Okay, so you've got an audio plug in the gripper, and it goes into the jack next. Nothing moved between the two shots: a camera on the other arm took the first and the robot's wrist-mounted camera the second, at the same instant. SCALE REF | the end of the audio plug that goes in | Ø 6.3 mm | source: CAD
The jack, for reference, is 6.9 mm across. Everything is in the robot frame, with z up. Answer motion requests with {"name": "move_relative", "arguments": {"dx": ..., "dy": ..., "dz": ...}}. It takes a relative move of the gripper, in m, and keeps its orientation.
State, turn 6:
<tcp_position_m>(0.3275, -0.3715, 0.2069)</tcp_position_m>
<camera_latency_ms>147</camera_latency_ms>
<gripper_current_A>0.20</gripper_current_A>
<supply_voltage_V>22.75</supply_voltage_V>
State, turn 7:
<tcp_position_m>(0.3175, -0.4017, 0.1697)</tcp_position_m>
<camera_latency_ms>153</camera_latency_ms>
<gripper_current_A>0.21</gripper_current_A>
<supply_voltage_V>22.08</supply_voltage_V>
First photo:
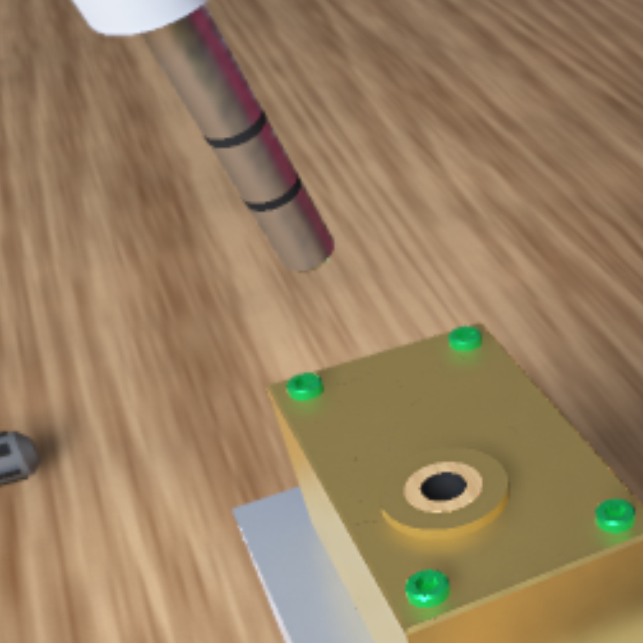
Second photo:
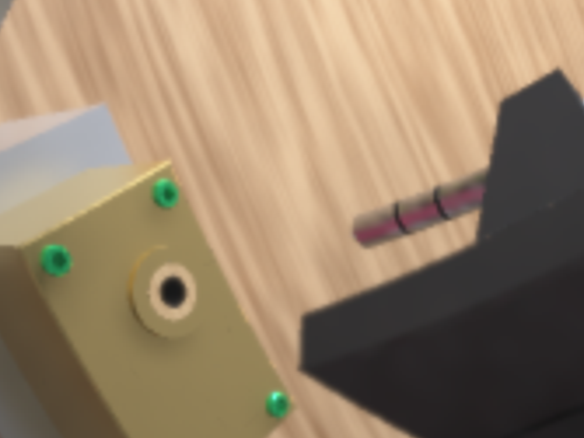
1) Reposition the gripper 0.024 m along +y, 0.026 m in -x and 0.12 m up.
{"name": "move_relative", "arguments": {"dx": -0.0260, "dy": 0.0240, "dz": 0.1200}}
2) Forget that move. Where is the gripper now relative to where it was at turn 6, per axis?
(-0.0100, -0.0302, -0.0372)
